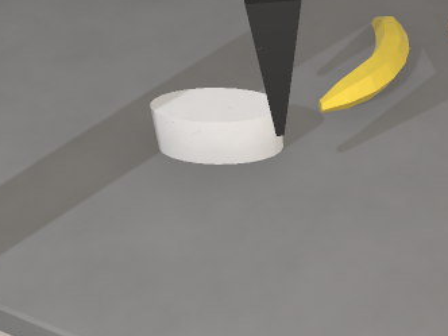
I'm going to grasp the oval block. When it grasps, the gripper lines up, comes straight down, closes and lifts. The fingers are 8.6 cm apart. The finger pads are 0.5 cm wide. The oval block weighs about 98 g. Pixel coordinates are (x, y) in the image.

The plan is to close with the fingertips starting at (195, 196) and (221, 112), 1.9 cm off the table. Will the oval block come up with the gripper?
No
